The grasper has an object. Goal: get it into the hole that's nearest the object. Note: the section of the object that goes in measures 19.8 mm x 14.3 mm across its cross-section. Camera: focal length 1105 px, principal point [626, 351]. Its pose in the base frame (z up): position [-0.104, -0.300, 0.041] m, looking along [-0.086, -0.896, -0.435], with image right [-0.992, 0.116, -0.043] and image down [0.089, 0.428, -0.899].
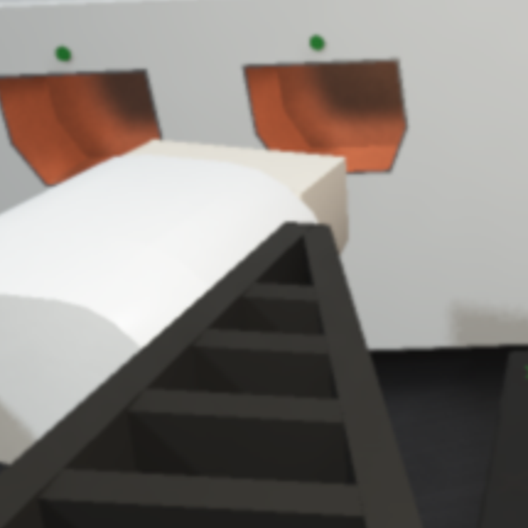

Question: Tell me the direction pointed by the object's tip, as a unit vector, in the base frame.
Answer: [-0.22, -0.98, -0.01]

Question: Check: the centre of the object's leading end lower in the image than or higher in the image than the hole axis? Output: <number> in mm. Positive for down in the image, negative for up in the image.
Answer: 1

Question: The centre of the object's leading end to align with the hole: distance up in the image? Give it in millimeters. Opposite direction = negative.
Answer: 1

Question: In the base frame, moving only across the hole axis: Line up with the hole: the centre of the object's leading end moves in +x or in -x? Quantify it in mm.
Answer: +x, 2 mm

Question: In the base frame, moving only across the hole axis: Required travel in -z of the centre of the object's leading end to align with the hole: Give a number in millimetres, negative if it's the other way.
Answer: -1

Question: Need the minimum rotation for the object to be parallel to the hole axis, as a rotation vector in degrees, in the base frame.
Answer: [-1, 0, 6]

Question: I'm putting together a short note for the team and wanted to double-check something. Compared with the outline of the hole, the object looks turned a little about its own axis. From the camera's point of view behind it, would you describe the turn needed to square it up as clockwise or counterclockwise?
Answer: Counterclockwise

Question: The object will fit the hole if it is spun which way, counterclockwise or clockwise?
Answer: counterclockwise

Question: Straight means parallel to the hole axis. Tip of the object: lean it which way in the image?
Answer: Left

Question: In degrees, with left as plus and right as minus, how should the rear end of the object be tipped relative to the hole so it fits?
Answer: -6°

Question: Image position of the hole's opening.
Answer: [329, 119]

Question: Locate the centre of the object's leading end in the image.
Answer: [255, 215]

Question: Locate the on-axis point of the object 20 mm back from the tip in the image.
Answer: [162, 288]

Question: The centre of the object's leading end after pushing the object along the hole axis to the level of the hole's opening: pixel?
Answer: [342, 122]
